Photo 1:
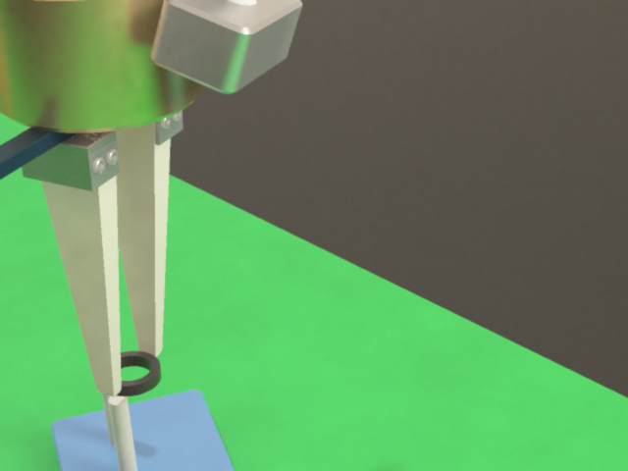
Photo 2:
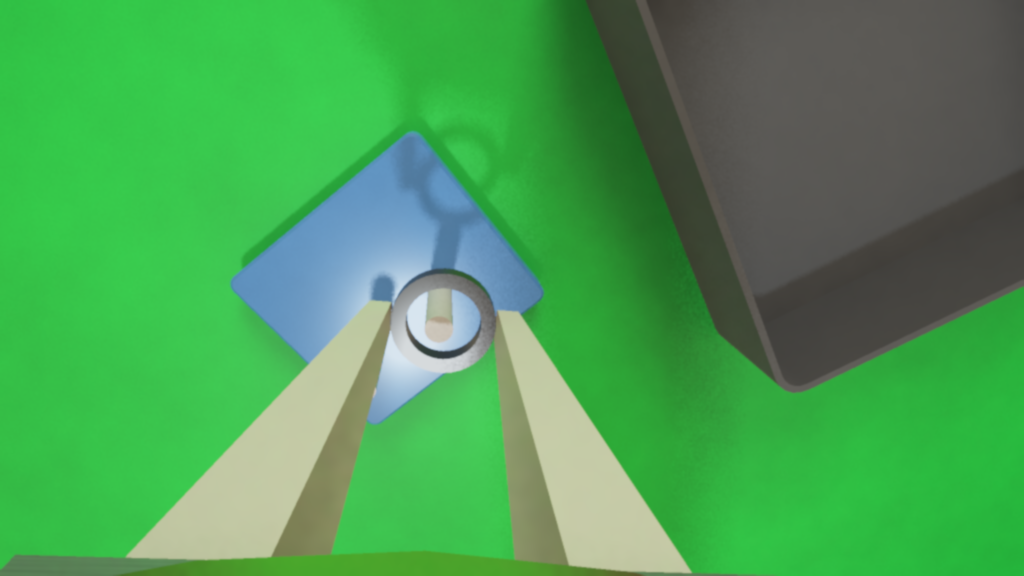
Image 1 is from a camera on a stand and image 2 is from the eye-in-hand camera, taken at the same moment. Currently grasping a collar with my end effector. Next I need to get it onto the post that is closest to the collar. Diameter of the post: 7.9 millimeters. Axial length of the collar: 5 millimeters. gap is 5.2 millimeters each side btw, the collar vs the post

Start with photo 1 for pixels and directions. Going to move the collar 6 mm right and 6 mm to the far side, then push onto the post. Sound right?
Not yet. That move goes the wrong way. Shift the collar 6 mm left and 6 mm to the far side. Then slide it straight on.
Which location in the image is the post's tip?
(117, 399)
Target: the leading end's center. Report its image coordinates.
(130, 378)
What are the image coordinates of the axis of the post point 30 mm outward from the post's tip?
(109, 340)
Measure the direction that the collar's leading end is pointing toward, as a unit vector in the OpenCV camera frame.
[0.02, 0.88, 0.47]
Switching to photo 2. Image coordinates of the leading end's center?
(444, 317)
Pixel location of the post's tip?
(438, 329)
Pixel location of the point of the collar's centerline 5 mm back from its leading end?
(443, 323)
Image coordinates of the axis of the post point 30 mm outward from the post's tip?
(437, 377)
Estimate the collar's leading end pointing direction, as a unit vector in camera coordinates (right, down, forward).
[-0.09, -0.29, 0.95]
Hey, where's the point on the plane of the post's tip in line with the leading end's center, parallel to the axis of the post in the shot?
(444, 299)
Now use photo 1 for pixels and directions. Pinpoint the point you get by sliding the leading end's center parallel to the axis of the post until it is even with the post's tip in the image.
(134, 405)
